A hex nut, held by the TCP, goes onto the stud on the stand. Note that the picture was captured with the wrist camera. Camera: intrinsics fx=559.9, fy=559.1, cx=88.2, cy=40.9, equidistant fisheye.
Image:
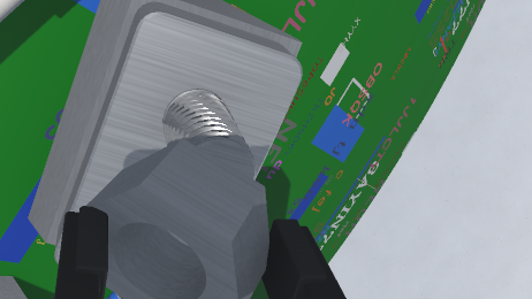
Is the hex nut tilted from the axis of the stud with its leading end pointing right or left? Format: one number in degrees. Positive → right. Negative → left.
33
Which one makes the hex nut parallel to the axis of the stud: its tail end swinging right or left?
right
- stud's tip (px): (216,177)
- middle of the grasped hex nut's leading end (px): (196,213)
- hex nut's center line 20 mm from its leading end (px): (158,264)
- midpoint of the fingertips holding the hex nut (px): (187,241)
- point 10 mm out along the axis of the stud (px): (223,195)
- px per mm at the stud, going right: 3.6
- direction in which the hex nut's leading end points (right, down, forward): [0.56, -0.35, 0.75]
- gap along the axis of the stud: 17.8 mm
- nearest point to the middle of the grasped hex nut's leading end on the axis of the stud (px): (228,211)
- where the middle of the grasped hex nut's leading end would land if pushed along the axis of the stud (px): (187,179)
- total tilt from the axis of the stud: 34°
